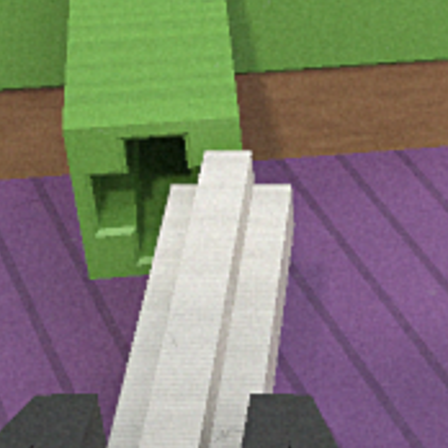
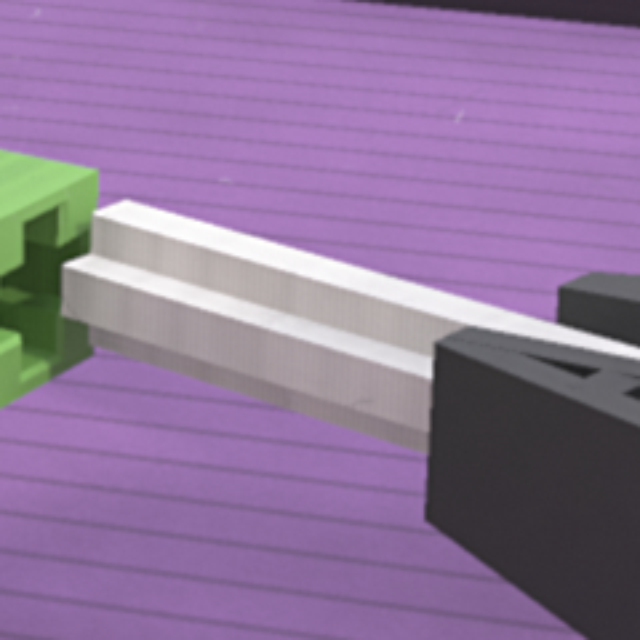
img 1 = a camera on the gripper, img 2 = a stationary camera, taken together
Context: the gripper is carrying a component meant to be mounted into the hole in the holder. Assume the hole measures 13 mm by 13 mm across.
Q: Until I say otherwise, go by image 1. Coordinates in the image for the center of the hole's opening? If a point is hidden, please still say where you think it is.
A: (162, 200)

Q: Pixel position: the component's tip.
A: (233, 205)

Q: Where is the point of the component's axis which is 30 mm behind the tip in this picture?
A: (198, 395)

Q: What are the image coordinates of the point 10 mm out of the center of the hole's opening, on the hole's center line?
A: (163, 256)

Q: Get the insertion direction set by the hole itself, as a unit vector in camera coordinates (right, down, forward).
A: [-0.15, -0.67, 0.72]

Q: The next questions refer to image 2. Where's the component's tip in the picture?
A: (107, 272)

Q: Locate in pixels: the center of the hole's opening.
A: (44, 291)

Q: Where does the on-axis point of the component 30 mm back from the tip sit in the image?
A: (406, 364)

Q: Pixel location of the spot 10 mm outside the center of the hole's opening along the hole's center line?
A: (149, 315)

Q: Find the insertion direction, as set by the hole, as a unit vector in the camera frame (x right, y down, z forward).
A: [-0.79, -0.18, 0.58]

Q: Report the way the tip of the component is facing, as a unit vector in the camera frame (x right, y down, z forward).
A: [-0.69, -0.22, 0.69]

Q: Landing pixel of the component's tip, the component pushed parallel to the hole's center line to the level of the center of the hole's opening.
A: (88, 268)

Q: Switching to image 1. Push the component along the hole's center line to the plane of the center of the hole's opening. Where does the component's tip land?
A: (232, 195)

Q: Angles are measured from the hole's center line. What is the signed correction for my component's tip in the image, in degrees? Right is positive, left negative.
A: -9°

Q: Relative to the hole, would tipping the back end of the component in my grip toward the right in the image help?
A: Yes

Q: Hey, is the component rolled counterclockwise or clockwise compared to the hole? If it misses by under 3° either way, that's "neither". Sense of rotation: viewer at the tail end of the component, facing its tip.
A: neither
